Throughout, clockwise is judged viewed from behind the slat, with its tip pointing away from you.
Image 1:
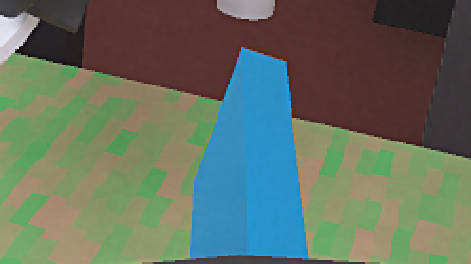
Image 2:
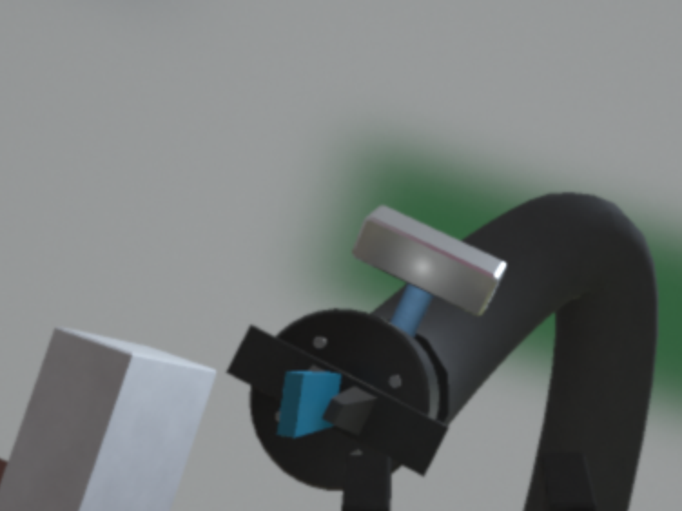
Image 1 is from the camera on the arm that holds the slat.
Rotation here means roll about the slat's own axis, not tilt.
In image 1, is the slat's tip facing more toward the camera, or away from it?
Away
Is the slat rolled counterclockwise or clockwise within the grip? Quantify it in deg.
19 deg clockwise
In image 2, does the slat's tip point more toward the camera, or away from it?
Toward
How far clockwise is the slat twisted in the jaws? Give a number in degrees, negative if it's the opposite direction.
19
